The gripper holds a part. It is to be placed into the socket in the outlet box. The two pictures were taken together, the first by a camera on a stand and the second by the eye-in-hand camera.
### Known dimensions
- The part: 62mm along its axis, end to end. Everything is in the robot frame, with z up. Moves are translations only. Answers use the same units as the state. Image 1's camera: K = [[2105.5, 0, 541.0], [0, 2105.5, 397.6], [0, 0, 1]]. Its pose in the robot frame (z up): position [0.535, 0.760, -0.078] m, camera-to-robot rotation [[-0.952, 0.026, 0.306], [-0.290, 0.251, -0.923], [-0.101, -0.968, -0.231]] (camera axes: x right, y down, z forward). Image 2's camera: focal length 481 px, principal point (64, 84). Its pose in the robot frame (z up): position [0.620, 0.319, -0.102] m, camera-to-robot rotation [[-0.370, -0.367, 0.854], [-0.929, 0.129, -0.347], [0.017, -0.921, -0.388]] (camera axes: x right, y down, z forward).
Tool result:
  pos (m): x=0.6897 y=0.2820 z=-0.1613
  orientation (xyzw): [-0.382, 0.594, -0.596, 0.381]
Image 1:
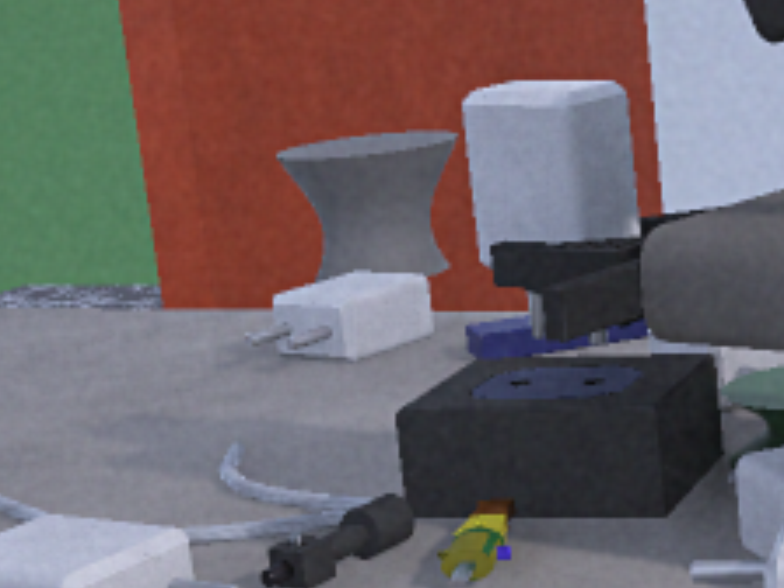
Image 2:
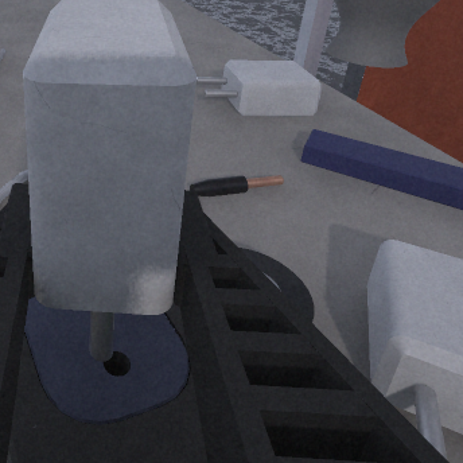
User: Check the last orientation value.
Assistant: [-0.382, 0.594, -0.596, 0.381]
